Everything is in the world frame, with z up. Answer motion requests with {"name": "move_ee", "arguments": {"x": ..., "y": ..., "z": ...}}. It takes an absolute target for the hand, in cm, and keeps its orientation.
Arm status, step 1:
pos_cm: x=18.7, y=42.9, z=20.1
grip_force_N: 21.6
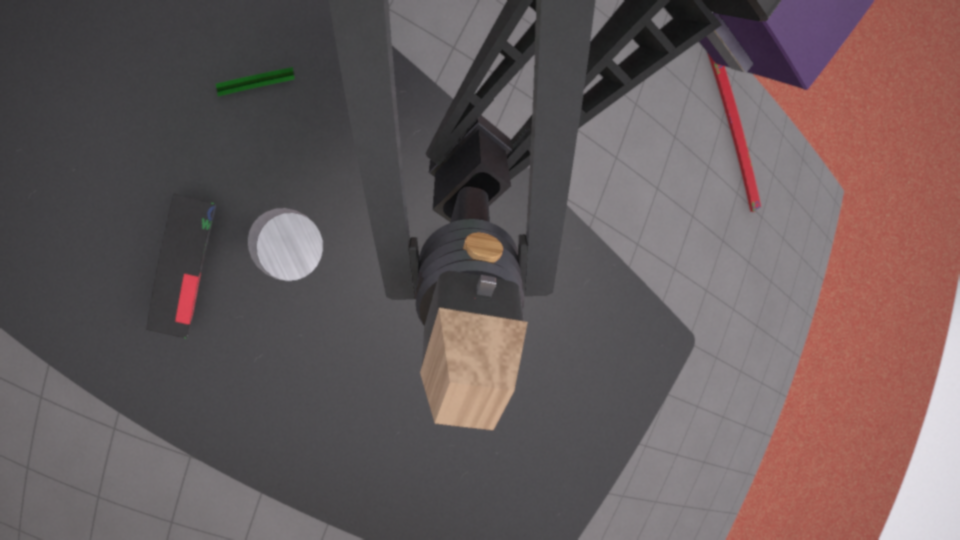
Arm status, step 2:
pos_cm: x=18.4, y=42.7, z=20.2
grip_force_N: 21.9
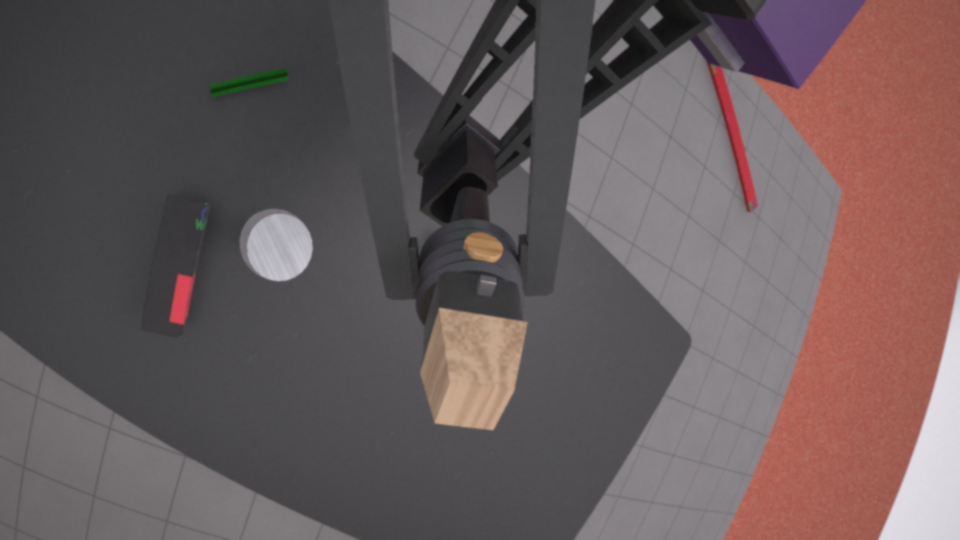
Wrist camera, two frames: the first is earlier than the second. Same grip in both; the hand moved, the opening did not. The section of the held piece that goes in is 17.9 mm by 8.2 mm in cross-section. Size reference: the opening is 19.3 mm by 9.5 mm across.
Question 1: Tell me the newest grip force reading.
21.9 N
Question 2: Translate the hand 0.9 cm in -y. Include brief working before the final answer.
Now at x=18.4, y=42.7, z=20.2
Move by x=0.0, y=-0.9, z=0.0
x: 18.4 + 0.0 = 18.4
y: 42.7 - 0.9 = 41.8
z: 20.2 + 0.0 = 20.2
Final answer: {"name": "move_ee", "arguments": {"x": 18.4, "y": 41.8, "z": 20.2}}
